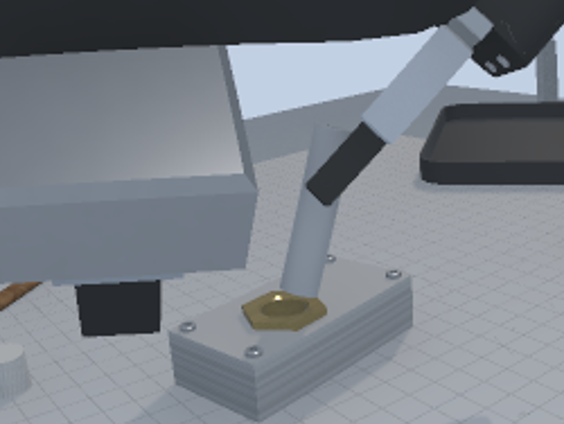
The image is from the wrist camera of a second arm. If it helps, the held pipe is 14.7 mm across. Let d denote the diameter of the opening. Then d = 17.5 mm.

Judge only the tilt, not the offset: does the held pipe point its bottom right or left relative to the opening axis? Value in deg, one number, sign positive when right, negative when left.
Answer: -17

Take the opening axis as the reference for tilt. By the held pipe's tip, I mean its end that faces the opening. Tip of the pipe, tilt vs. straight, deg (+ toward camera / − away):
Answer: 8°

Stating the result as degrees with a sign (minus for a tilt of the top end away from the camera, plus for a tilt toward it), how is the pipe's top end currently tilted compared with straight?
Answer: -8°

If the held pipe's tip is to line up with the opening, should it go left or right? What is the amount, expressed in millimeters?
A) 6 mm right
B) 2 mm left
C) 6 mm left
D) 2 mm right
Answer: C

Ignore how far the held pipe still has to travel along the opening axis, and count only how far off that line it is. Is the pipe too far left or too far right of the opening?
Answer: right
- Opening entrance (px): (283, 306)
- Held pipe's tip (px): (298, 290)
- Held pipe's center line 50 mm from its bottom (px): (327, 158)
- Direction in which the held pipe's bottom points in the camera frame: [-0.17, 0.96, 0.21]
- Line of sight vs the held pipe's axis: 76°
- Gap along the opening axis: 6 mm
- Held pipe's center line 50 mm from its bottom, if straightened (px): (287, 159)
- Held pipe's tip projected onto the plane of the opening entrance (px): (299, 306)
